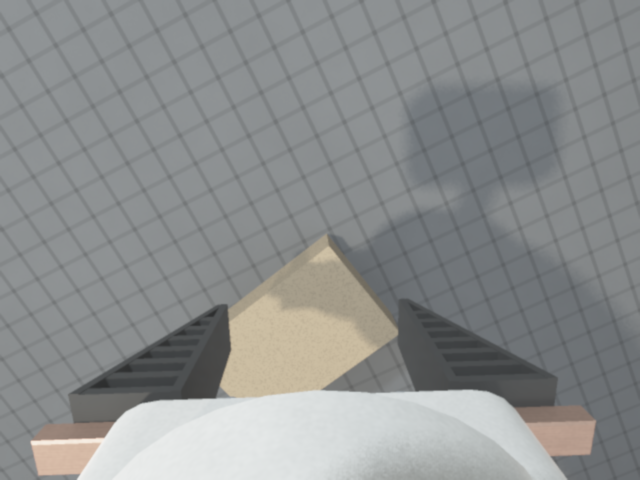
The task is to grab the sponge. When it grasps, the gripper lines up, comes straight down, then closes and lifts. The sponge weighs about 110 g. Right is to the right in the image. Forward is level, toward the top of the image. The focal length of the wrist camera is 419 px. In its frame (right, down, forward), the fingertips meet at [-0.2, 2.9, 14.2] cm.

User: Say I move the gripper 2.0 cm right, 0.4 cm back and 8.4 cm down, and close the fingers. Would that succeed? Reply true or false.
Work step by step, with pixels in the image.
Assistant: Open fingertips: [296, 263] and [403, 260]
Their height above the table: 0.8 cm
Way in: a finger hits the sponge at [289, 275].
Answer: false

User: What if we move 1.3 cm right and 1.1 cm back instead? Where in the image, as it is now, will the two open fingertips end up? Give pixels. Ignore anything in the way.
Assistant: [269, 355] and [434, 350]

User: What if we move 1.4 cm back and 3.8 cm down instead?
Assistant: [247, 316] and [378, 312]

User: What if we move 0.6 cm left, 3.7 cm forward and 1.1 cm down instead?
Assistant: [211, 213] and [379, 209]

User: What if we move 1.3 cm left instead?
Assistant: [191, 327] and [361, 322]
